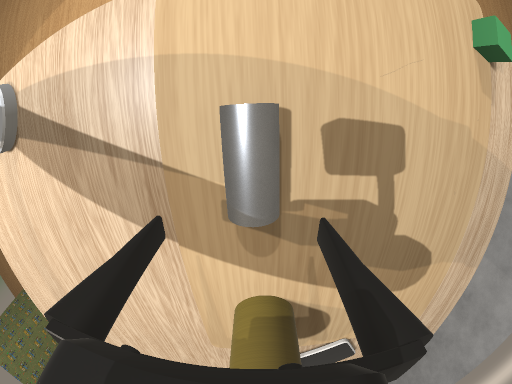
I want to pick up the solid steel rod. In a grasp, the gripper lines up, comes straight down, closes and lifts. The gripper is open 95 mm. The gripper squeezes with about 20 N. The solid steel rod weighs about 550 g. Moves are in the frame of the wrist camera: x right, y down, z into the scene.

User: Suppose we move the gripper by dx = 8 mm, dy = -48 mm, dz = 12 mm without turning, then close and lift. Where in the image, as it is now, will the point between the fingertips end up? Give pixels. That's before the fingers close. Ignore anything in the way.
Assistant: (253, 151)

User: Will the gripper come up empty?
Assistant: No.
